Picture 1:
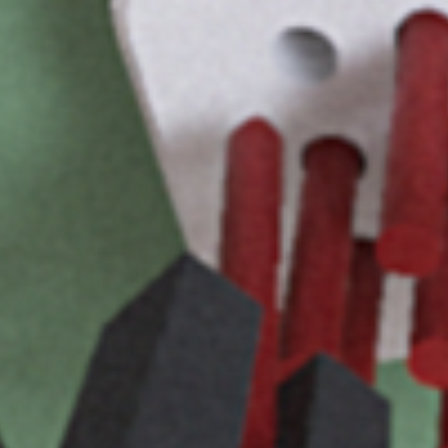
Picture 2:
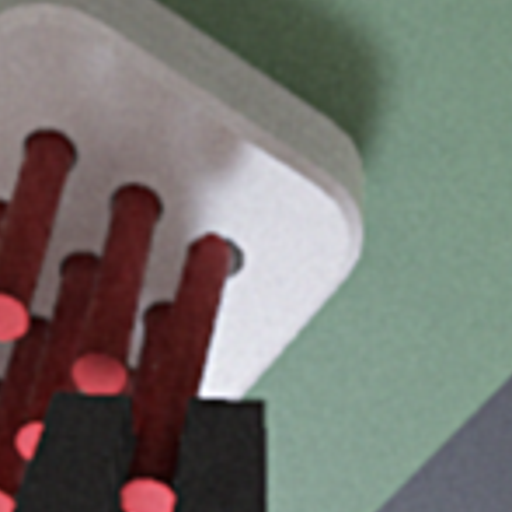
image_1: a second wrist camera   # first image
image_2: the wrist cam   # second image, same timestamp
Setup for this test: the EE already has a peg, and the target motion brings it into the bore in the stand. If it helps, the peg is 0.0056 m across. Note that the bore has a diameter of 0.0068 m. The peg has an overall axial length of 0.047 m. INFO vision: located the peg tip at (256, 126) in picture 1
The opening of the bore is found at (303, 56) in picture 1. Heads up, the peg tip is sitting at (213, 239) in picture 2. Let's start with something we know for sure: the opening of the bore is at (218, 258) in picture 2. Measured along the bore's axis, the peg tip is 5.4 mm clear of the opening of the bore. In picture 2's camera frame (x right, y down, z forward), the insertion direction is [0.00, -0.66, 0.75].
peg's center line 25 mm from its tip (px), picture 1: (247, 284)
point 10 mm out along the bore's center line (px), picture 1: (294, 112)
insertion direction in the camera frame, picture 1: [0.00, -0.66, 0.75]
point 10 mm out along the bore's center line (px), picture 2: (212, 303)
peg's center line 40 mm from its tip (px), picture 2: (159, 456)
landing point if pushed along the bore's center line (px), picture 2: (217, 215)
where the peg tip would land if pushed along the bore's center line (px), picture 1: (262, 95)
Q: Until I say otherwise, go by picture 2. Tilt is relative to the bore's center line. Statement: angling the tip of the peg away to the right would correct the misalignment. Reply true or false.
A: false
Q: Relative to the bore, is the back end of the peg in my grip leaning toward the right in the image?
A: No
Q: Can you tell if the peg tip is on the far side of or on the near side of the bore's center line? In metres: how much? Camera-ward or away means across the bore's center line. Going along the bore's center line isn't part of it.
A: near side, 0.0061 m
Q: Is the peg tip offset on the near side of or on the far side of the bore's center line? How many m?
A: near side, 0.0061 m
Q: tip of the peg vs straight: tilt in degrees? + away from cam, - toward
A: -3°
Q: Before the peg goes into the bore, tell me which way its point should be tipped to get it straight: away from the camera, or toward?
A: Away
